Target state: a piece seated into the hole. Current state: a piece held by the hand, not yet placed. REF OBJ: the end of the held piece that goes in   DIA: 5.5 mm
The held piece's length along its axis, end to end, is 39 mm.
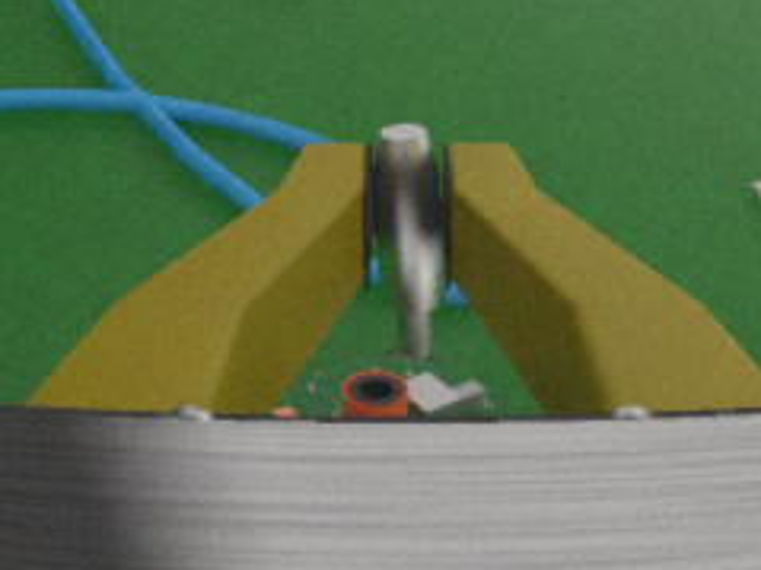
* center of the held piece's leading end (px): [416, 354]
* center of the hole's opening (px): [375, 389]
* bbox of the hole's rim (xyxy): [358, 380, 392, 399]
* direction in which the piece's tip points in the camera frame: [0.06, 0.92, 0.40]
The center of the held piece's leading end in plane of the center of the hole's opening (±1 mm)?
no
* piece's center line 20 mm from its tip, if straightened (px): [424, 247]
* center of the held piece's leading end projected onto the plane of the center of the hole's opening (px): [413, 391]
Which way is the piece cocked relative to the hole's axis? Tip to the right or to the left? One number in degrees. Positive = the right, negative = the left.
7
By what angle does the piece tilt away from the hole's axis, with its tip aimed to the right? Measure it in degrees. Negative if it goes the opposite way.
7
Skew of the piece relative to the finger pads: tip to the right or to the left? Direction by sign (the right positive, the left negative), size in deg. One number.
3
